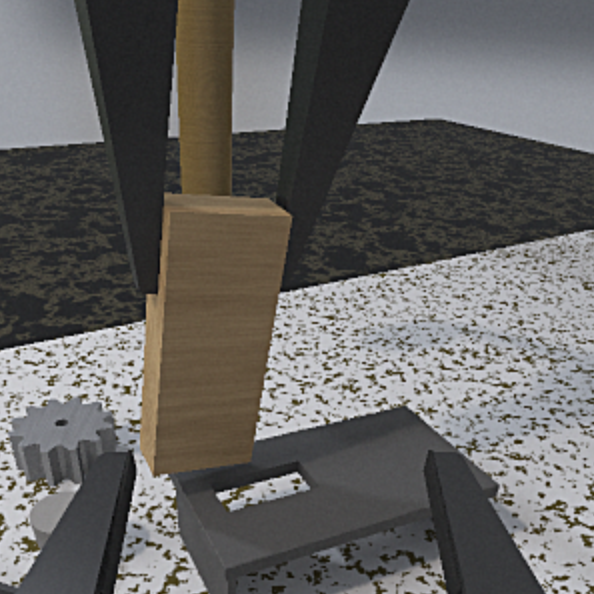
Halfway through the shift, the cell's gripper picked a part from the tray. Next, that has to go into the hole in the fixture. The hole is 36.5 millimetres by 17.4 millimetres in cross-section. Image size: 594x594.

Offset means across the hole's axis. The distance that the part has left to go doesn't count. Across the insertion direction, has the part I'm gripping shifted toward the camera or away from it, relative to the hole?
It has shifted away from the camera.
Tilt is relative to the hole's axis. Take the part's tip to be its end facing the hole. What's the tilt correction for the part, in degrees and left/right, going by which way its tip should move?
7.4° right
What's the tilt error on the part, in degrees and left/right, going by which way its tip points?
7.4° left
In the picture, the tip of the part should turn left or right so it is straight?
right
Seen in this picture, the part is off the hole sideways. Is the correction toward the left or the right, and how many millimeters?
Toward the right, 24.8 mm
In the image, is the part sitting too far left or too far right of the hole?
Left
